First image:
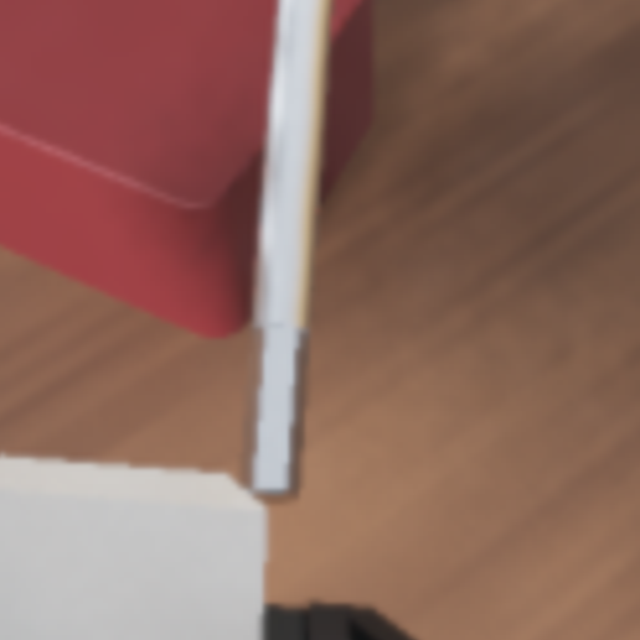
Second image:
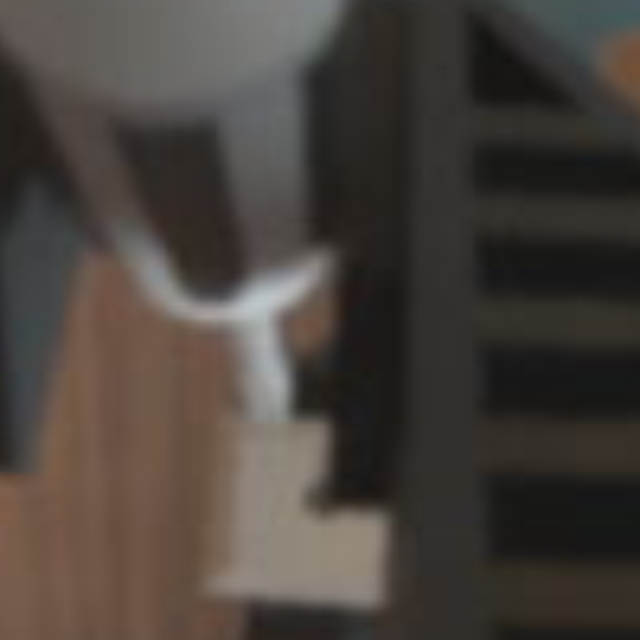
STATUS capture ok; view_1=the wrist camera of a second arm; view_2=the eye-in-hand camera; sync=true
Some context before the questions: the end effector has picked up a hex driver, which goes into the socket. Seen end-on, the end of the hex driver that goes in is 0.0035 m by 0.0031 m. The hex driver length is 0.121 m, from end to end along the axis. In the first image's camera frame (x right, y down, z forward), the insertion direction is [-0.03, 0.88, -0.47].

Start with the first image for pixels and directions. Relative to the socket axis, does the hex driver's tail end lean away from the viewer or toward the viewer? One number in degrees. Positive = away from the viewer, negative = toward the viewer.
+1
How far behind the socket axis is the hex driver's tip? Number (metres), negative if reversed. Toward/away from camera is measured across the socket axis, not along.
+0.0048
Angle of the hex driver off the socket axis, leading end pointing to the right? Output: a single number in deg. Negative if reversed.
-1
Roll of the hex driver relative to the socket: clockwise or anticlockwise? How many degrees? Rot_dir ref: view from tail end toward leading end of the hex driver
Unclear from this view: somewhere between 29° clockwise and 6° anticlockwise. A closer look or another angle would help.
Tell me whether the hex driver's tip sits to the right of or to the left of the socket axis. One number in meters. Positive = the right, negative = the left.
+0.0071
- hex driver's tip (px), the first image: (268, 498)
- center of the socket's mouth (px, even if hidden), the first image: (139, 490)
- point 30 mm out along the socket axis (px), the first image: (183, 2)
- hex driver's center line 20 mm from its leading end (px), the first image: (291, 180)
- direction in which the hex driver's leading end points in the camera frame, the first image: [-0.05, 0.87, -0.48]
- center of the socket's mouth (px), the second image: (323, 497)
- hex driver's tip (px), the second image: (269, 410)
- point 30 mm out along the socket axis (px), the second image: (330, 477)
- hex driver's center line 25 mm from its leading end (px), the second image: (260, 372)
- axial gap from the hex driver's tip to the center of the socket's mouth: 0.0011 m
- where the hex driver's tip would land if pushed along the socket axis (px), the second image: (270, 411)
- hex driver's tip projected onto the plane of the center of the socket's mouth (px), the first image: (268, 517)
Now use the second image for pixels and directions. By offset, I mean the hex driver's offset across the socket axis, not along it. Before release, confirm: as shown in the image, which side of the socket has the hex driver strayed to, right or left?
Left
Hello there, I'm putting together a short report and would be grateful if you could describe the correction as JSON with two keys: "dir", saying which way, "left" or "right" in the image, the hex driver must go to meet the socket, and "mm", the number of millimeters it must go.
{"dir": "right", "mm": 4.7}
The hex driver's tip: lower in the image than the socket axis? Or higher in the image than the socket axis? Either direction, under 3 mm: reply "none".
higher
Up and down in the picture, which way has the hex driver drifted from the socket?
Up
